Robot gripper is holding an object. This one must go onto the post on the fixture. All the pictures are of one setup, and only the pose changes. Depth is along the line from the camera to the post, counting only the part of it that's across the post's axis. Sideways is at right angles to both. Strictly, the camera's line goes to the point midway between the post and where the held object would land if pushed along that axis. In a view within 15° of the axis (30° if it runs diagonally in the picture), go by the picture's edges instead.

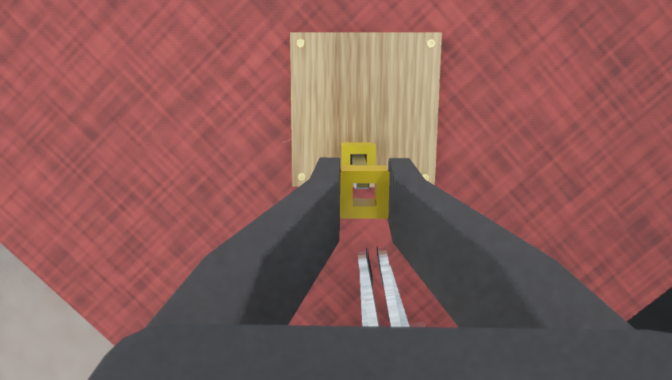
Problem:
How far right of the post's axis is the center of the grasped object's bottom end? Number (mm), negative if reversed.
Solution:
0
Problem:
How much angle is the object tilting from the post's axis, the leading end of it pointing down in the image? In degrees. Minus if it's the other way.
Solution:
0
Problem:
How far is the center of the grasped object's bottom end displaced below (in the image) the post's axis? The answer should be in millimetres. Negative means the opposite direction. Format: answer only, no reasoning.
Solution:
0
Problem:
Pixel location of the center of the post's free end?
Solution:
(362, 181)
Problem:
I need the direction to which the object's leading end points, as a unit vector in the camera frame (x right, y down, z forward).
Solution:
[0.02, -0.20, 0.98]

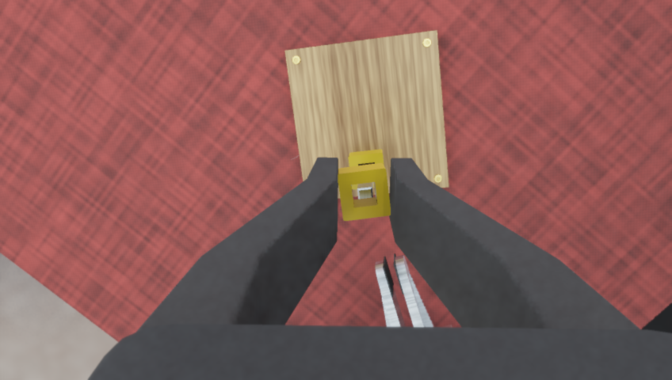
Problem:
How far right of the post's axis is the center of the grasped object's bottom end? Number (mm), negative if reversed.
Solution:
-1
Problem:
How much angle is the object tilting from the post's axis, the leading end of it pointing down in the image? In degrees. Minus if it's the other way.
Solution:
1
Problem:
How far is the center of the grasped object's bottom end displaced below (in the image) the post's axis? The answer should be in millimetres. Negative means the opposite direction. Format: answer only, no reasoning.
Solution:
-5
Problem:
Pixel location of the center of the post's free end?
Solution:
(365, 195)
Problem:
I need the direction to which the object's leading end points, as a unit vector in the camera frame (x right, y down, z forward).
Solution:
[0.02, -0.20, 0.98]

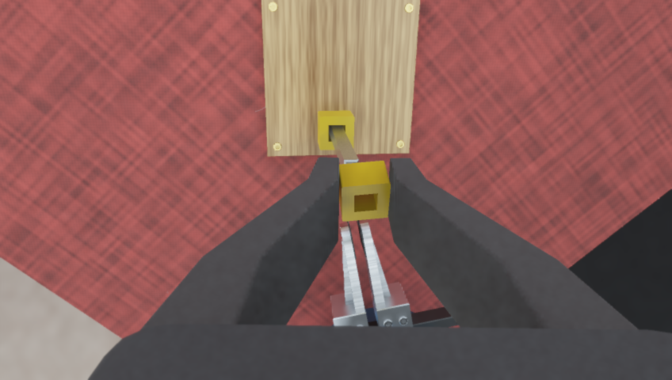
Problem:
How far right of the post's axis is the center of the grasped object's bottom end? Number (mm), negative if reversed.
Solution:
1
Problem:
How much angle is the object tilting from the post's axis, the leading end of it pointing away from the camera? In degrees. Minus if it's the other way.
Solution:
-19
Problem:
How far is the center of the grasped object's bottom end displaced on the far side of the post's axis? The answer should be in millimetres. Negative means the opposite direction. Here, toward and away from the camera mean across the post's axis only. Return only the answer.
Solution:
1
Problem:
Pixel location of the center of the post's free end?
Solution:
(351, 167)
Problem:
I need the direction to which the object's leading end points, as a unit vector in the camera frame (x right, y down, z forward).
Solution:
[-0.10, -0.67, 0.74]

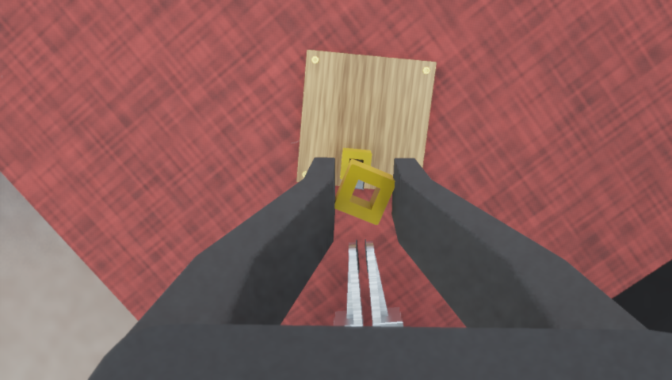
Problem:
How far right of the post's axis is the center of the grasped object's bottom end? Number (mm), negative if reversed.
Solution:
0
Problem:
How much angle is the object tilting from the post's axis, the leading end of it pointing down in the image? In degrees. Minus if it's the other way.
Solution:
0
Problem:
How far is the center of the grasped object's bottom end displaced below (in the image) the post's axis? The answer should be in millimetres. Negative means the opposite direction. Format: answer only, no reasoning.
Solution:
-9
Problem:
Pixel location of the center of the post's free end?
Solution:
(358, 183)
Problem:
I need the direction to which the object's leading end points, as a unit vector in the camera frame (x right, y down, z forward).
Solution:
[0.02, -0.20, 0.98]

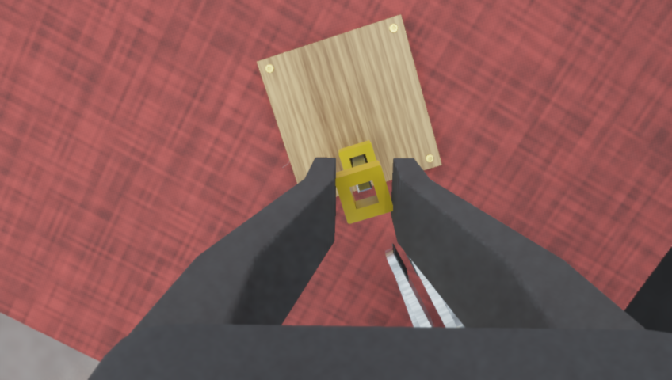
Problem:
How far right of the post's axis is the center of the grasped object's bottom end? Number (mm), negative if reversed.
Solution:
-1
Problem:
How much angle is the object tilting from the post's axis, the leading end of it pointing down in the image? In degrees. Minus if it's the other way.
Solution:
0
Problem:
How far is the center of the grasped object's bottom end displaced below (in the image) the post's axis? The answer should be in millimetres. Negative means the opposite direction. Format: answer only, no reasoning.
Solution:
-1
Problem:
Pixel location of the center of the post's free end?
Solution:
(363, 183)
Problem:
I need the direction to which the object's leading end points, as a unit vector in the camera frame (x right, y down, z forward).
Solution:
[0.02, -0.20, 0.98]

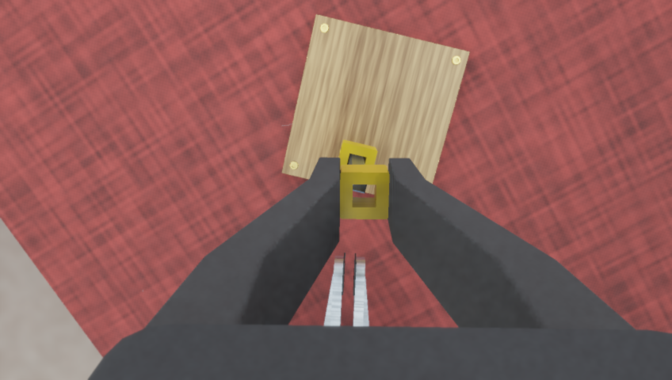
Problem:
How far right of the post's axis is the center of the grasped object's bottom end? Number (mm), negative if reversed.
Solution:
2
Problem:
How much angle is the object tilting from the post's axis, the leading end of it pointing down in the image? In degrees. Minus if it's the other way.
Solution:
-3
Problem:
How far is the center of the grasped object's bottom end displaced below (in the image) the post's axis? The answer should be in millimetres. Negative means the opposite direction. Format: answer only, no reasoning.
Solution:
1
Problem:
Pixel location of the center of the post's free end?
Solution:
(359, 184)
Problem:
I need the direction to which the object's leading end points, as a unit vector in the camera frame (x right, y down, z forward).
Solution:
[0.03, -0.26, 0.96]

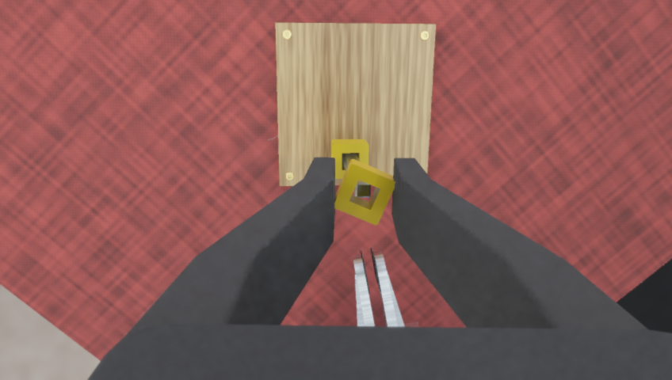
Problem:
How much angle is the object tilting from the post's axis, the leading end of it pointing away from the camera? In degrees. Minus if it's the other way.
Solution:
5
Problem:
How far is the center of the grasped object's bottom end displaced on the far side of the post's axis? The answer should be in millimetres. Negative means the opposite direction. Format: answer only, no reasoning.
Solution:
-1
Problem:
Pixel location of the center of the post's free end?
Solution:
(363, 190)
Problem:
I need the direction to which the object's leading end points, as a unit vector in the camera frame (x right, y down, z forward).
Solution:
[0.02, -0.20, 0.98]

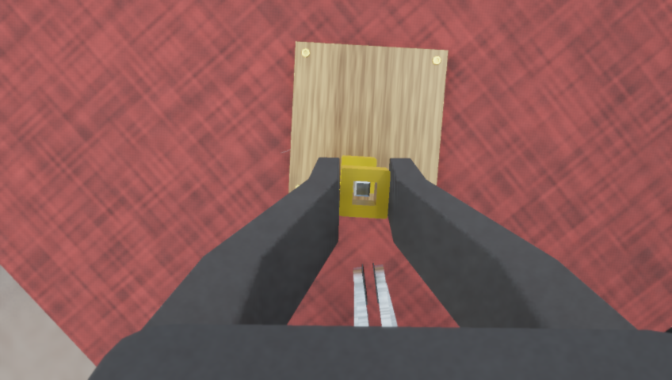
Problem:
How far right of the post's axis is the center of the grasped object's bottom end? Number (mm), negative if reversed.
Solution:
0
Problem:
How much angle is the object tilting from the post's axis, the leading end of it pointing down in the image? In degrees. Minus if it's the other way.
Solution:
0
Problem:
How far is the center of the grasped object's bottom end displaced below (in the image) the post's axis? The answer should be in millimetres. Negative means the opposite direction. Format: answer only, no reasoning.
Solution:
-1
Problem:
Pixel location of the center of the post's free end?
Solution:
(362, 189)
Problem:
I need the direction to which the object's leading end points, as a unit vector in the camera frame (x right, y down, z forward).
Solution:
[0.02, -0.13, 0.99]
